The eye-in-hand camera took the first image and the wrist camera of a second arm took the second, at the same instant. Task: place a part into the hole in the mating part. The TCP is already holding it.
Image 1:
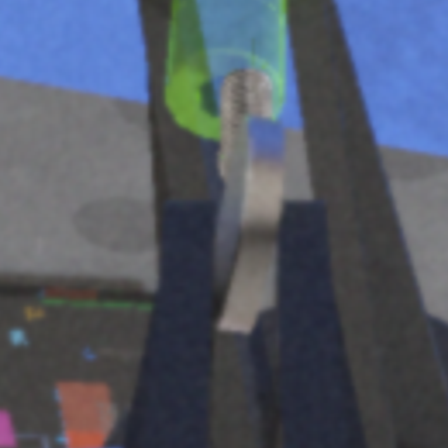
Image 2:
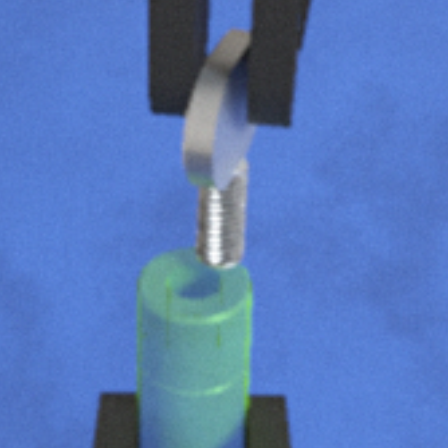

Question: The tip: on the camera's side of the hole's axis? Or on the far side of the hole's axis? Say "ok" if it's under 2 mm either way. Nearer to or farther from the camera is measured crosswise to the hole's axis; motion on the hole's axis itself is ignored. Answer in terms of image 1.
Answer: Camera's side

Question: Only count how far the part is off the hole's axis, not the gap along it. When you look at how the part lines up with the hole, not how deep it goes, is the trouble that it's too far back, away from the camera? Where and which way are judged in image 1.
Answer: No

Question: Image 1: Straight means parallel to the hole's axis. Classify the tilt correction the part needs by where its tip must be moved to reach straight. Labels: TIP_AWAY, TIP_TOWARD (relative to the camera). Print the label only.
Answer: TIP_TOWARD
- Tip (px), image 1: (246, 86)
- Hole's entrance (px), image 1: (224, 97)
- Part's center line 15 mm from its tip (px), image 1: (246, 204)
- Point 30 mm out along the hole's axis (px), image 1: (212, 370)
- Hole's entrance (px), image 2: (194, 281)
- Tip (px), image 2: (219, 255)
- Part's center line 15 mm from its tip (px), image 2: (225, 125)
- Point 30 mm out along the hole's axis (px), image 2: (198, 15)
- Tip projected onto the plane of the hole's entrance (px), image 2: (219, 266)
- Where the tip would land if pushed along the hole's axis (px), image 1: (246, 76)

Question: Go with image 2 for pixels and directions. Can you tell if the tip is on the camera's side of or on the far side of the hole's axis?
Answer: Far side
